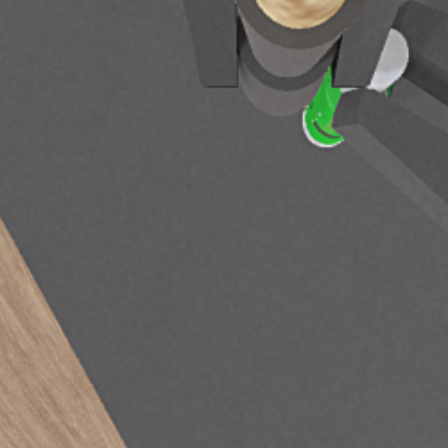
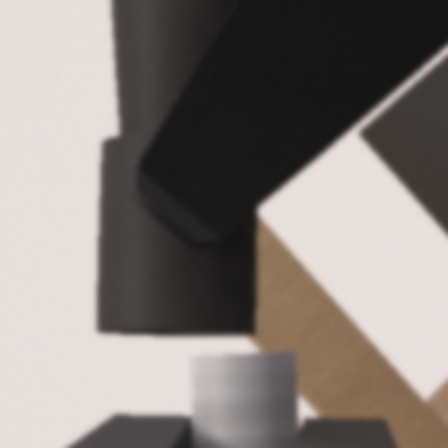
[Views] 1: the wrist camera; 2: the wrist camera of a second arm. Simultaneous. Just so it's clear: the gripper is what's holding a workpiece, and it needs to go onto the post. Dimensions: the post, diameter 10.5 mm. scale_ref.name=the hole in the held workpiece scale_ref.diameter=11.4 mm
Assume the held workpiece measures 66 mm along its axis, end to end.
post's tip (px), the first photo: [384, 56]
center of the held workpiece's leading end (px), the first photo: [281, 68]
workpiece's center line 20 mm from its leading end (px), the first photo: [287, 36]
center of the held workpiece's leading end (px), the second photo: [175, 334]
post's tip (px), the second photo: [242, 353]
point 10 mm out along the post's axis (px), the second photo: [237, 251]
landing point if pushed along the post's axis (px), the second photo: [177, 358]
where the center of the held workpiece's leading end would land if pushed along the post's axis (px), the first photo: [280, 71]
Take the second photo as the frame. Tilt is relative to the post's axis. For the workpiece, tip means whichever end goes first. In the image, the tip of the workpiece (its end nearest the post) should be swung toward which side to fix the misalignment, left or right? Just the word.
right
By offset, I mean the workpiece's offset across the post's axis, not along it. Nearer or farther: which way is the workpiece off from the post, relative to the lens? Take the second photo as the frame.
Farther
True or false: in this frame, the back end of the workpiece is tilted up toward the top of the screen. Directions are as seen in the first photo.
True
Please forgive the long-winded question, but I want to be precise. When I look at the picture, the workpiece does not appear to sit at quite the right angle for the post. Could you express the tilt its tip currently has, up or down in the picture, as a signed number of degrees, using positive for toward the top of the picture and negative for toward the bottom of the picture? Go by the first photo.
-4°
